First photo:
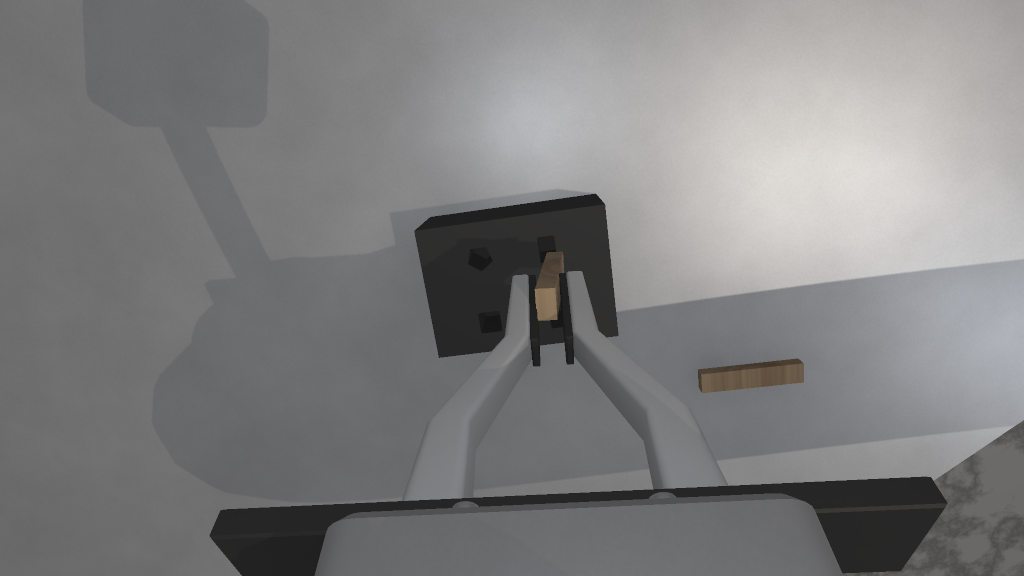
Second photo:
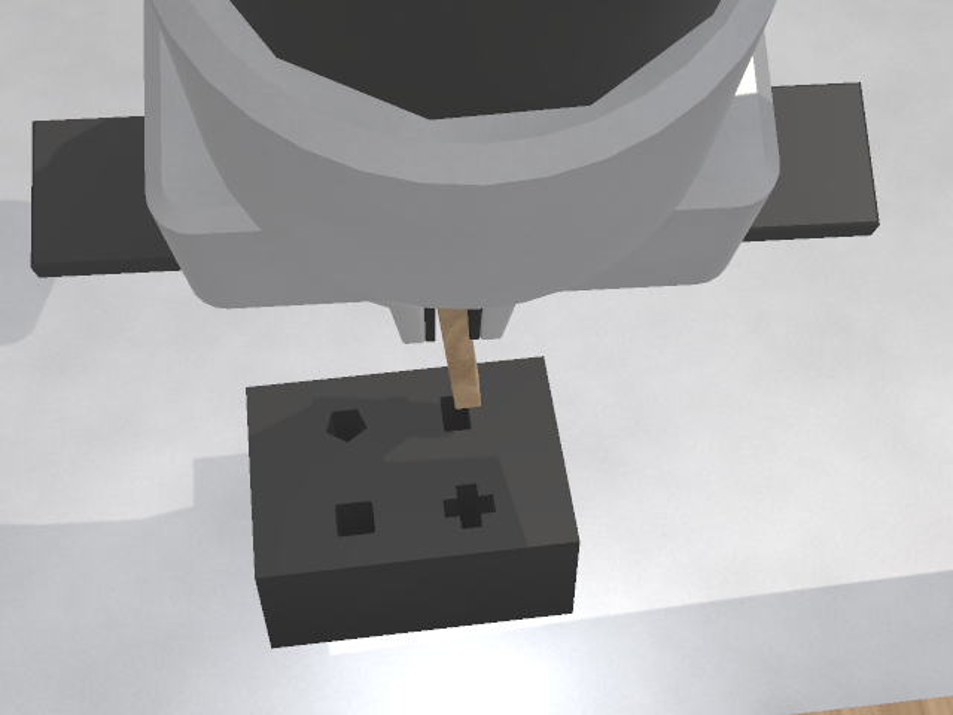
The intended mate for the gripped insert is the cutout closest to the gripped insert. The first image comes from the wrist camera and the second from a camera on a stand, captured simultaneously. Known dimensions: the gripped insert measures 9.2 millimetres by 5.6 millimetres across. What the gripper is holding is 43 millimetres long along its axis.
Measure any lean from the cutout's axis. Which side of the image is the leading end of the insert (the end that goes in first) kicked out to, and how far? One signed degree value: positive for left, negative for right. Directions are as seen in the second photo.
-5°

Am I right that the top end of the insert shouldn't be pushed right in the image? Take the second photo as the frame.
No

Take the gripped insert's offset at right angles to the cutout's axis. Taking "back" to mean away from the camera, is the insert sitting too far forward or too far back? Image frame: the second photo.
too far forward

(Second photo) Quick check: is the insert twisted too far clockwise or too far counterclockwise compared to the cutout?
clockwise

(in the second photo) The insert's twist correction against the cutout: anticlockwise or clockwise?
The twist correction is anticlockwise.

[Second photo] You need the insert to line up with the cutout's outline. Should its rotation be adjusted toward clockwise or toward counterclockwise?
It should be adjusted toward counterclockwise.

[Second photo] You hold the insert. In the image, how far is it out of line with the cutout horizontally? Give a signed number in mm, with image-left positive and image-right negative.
-3 mm

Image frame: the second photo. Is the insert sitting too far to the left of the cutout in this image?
No

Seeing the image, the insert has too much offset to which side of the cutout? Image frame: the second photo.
The right
